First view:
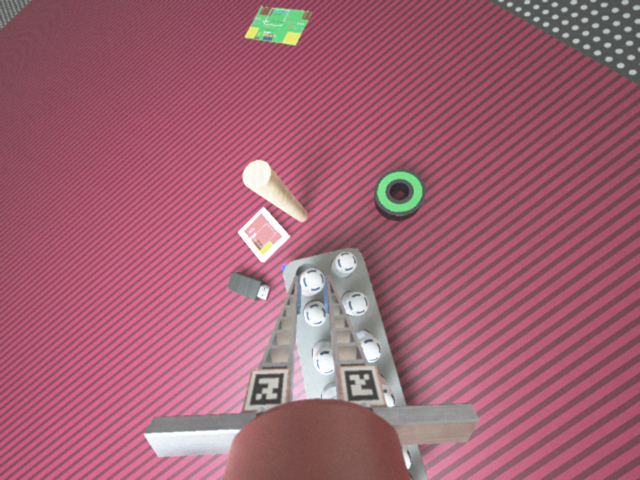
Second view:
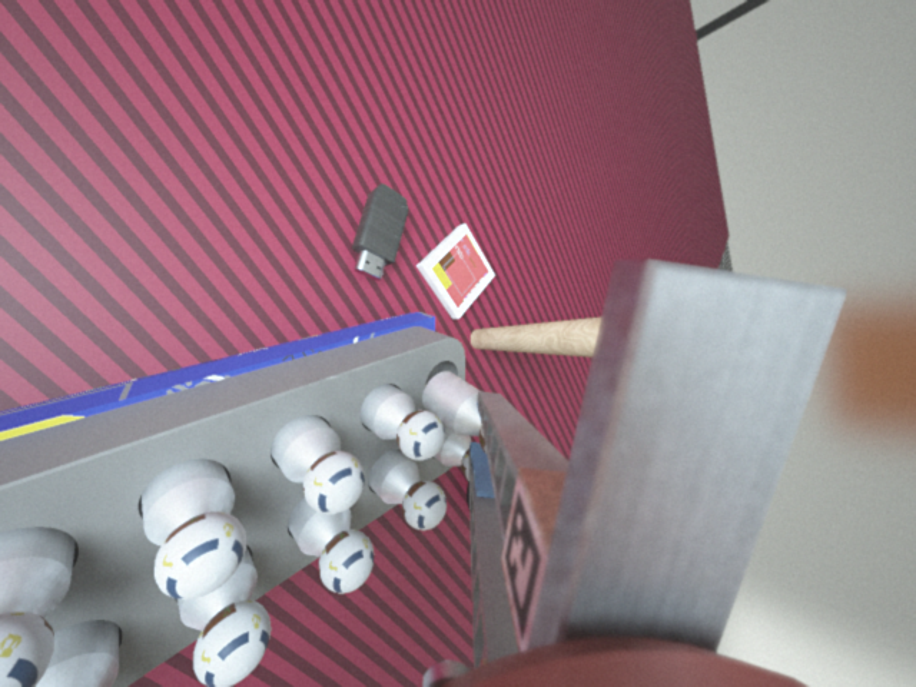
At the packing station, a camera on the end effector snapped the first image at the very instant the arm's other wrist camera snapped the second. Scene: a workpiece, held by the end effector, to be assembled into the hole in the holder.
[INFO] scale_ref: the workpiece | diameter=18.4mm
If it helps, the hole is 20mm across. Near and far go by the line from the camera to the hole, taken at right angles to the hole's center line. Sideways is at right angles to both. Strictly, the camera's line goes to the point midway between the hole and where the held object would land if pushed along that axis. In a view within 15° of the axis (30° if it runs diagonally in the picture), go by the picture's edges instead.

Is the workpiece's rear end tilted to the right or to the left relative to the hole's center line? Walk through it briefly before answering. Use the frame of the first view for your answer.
Leading end at (307, 284)
30 mm back along its center line: (311, 281)
If it were straight, that would be at (306, 281)
The difference has a component of 5.4 px to the right
At about 1.44 px/mm, that's 5.4 / 1.44 = 3.8 mm
Its rear end leans asin(3.8 / 30) = 7° that way, so its leading end points to the left
Answer: Right
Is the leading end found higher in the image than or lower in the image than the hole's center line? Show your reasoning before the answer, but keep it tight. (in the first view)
Leading end at (307, 284), hole at (307, 275)
Gap along the axis ≈ 7.2 mm
Pushed straight in, it lands at (307, 285)
Its miss has a component of 10.0 px toward the bottom of the picture
Scale that way ≈ 1.2 px/mm
Offset = 10.0 / 1.2 = 8.3 mm
Answer: Lower
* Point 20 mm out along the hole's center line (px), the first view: (306, 272)
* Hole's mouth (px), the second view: (442, 381)
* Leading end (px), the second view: (439, 390)
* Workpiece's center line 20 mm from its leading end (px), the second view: (472, 415)
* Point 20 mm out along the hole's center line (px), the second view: (474, 398)
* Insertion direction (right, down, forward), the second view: [-0.69, -0.23, 0.69]
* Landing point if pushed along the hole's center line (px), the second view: (428, 384)
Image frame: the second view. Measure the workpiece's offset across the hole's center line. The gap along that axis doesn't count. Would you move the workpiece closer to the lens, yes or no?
No
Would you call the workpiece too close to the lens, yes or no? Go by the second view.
Yes
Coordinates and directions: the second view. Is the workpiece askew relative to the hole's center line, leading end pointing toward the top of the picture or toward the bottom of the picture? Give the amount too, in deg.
Up, 6 degrees
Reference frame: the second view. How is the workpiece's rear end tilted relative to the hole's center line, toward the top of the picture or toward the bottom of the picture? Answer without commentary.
Down
